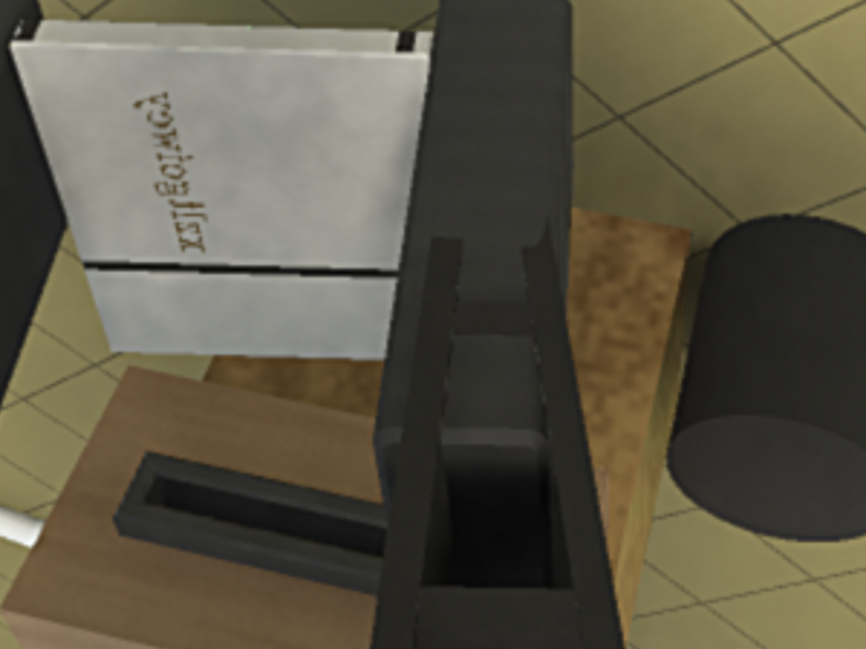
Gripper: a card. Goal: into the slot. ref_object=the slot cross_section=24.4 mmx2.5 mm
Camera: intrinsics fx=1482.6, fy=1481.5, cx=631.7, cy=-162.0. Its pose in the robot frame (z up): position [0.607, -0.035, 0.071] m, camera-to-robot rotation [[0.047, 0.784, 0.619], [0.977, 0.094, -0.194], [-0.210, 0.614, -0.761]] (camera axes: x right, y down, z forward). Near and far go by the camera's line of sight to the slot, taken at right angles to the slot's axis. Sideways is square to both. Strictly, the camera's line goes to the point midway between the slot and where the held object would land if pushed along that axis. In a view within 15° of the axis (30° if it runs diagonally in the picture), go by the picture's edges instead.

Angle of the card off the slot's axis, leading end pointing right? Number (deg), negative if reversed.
-1

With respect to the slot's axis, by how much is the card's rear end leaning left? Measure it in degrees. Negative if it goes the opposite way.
-1

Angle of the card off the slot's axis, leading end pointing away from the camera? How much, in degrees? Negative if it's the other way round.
0

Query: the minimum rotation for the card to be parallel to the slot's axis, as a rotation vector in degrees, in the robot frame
[0, 0, 1]

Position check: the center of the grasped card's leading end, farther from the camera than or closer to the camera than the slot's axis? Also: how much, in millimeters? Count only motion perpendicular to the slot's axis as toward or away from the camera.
Closer, 3.3 mm

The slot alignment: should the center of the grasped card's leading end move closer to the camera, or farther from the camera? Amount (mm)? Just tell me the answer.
Farther, 3.3 mm

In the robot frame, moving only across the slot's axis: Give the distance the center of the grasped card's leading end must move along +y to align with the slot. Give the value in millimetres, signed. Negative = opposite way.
-4.5

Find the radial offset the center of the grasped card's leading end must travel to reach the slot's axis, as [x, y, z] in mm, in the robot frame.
[-0.3, -4.5, -0.9]

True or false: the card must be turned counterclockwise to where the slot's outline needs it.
False

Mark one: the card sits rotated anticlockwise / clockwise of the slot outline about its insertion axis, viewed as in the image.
anticlockwise

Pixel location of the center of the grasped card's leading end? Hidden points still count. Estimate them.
[284, 344]

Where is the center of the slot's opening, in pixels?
[282, 516]

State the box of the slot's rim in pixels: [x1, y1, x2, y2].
[142, 472, 423, 563]

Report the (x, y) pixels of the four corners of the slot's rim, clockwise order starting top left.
[155, 472], [423, 534], [414, 563], [142, 499]

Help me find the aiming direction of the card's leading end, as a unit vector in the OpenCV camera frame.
[-0.04, 0.77, 0.63]
